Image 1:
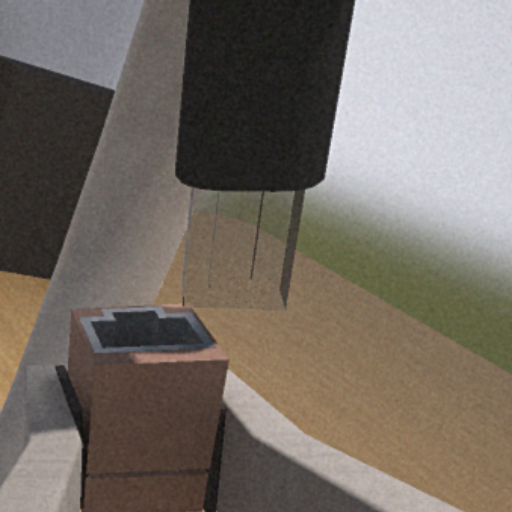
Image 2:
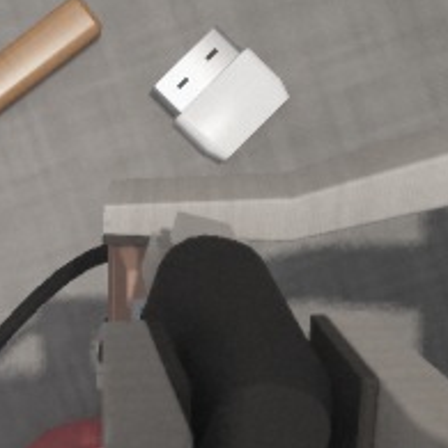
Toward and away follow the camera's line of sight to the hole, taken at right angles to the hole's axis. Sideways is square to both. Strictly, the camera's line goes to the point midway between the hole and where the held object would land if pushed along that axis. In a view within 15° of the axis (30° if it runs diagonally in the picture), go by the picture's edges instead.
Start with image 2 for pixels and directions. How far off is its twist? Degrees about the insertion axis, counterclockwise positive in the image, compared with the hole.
-17
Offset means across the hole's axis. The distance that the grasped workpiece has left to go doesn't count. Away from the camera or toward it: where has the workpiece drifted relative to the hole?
Toward it
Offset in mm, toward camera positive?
9.4 mm
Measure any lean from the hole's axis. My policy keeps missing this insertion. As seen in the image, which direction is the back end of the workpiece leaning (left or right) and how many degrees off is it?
Left, 3 degrees
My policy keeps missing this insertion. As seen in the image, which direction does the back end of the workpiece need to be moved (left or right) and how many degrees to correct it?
Right, 3 degrees
